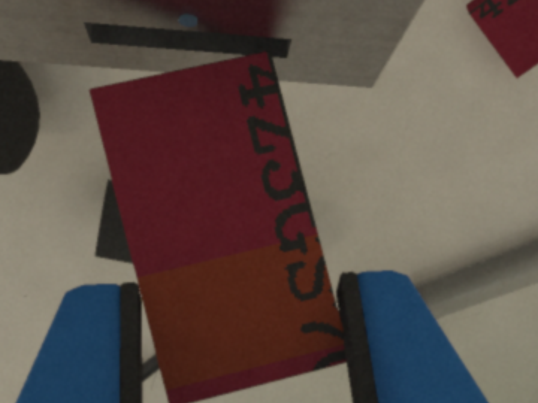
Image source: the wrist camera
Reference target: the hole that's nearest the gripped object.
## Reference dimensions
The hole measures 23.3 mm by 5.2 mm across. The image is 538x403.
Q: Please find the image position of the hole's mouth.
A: [189, 41]
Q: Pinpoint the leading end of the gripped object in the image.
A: [181, 74]
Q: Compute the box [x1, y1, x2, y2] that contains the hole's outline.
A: [83, 22, 291, 58]
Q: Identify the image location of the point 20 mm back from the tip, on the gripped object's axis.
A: [222, 237]
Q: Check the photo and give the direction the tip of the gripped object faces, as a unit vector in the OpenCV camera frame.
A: [-0.25, -0.97, 0.02]
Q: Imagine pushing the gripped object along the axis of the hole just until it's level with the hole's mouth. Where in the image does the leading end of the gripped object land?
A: [182, 48]
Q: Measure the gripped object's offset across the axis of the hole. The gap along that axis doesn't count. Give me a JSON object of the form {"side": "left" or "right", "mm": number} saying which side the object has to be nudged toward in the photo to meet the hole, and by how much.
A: {"side": "right", "mm": 0.8}
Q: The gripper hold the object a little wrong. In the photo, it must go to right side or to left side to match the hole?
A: Right side
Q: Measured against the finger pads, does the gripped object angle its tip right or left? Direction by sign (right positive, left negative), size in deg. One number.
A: -11
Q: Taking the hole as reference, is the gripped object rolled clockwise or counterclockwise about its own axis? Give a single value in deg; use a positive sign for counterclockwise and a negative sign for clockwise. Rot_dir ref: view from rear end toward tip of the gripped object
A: 0
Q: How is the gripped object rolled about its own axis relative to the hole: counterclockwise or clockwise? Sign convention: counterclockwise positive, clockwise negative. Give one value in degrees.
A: 0
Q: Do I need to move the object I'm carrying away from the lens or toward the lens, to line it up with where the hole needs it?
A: I need to move it toward the lens.
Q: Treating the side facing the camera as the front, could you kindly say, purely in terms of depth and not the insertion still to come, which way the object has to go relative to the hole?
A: Toward the front
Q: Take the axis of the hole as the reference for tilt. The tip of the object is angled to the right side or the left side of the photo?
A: It is angled to the left side.
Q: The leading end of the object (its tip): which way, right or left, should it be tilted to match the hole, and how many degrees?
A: Right, 17°
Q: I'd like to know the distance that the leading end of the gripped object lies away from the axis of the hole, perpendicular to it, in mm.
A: 2.4
